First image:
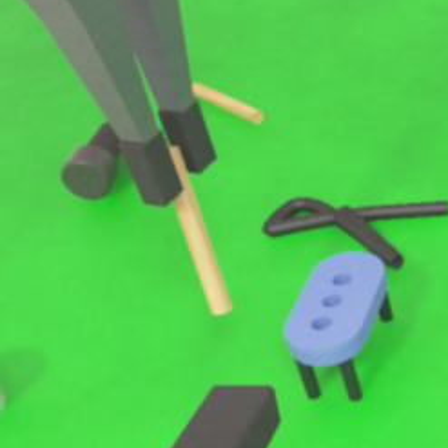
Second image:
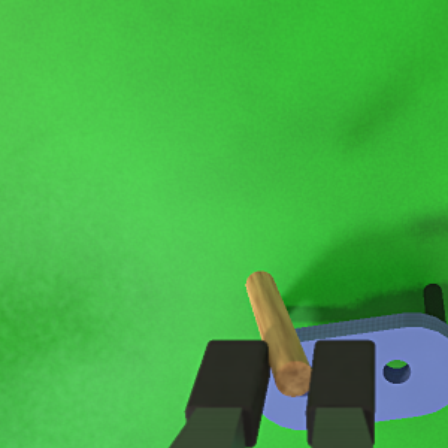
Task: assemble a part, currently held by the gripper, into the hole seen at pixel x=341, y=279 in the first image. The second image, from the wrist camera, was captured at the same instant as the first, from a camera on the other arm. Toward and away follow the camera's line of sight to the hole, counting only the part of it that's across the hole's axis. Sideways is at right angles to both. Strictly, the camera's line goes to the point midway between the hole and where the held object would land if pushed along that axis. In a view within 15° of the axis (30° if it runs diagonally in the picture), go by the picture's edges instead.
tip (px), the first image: [222, 310]
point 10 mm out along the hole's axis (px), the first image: [335, 256]
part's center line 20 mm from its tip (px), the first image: [202, 253]
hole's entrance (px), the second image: [396, 372]
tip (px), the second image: [260, 284]
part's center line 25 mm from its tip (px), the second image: [273, 322]
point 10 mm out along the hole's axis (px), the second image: [397, 395]
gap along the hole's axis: 6.2 mm
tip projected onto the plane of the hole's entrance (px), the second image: [263, 272]
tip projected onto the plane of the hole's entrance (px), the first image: [228, 324]
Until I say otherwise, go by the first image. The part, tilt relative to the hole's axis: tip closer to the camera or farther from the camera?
closer
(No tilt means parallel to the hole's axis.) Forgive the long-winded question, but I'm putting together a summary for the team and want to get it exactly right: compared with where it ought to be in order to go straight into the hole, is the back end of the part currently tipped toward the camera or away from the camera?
Away
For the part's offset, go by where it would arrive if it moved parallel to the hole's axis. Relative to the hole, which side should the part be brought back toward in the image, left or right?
Right
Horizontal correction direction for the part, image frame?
right
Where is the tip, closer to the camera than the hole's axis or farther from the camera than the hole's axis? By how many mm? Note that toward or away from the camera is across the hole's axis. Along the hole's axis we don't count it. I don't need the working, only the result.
6.7 mm closer
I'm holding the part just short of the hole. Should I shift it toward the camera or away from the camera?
I should shift it away from the camera.
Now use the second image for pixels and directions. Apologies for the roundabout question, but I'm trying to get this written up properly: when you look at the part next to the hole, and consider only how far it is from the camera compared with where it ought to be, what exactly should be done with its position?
Move it farther from the camera
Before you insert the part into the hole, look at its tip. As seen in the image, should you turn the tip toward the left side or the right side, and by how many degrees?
The right side, 12 degrees
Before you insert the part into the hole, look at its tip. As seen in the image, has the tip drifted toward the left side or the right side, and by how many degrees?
The left side, 12 degrees
